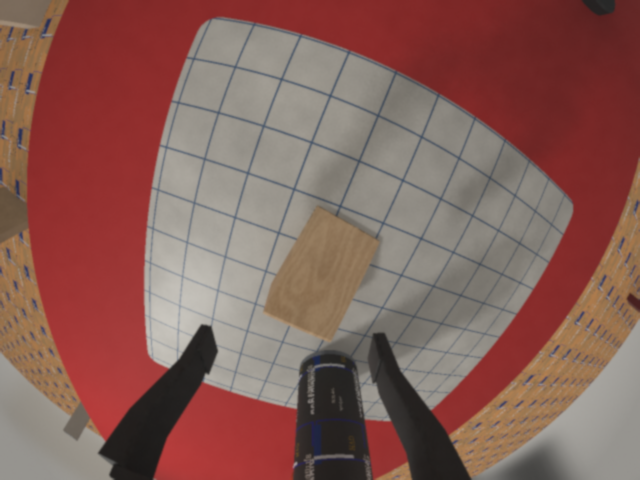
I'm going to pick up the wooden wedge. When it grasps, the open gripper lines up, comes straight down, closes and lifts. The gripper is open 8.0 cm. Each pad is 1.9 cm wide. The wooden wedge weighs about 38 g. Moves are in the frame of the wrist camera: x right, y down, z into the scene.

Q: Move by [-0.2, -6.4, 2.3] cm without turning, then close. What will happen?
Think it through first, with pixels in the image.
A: Open fingertips: [222, 219] and [361, 223]
Their height above the table: 2.1 cm
Way in: clear.
Between the pads: nothing. They close 1.1 cm short of it.
Answer: The fingers miss it, and close on air.

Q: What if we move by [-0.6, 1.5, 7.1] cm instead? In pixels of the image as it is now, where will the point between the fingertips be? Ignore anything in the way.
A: [293, 327]

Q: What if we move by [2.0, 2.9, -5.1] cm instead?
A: [336, 461]

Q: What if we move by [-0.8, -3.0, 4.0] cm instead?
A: [284, 275]

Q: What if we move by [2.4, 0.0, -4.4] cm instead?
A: [347, 393]

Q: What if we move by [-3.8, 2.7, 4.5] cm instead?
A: [245, 352]

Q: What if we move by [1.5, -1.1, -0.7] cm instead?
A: [320, 329]

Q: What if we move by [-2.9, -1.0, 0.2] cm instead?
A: [235, 322]

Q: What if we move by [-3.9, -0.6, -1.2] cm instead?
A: [206, 338]
